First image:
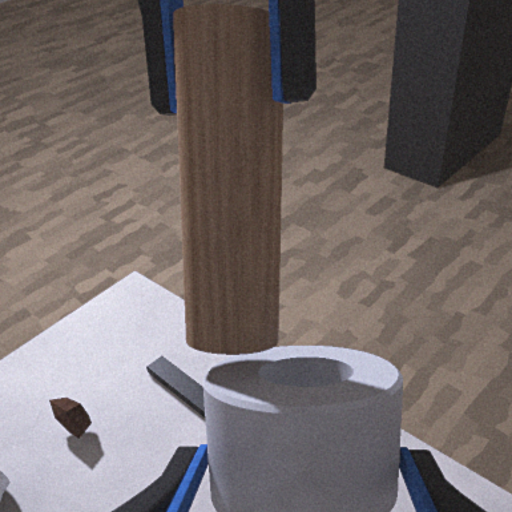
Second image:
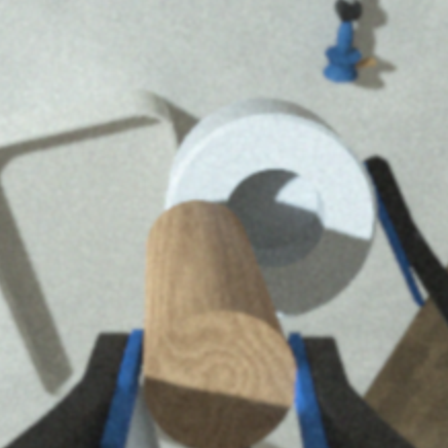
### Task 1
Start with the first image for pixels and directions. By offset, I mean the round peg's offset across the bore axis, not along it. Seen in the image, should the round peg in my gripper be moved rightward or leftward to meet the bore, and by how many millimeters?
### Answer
Rightward, 16.8 mm

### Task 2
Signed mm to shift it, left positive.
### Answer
-16.8 mm

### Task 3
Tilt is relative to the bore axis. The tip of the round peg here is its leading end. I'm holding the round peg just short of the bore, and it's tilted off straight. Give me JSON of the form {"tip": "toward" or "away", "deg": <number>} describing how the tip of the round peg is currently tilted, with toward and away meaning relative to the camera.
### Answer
{"tip": "away", "deg": 2}

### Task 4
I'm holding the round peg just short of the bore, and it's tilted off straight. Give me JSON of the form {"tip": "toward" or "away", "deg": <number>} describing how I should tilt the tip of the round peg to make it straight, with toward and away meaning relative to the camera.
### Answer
{"tip": "toward", "deg": 2}

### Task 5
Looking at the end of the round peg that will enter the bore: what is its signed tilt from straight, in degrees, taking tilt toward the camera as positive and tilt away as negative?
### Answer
-2°

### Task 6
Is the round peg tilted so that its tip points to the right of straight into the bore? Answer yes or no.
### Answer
no

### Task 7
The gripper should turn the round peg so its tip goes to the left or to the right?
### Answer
So the tip goes to the right.

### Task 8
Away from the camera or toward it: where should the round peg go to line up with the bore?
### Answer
Toward it

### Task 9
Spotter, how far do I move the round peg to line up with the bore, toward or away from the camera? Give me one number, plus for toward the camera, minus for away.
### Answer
+3.7 mm
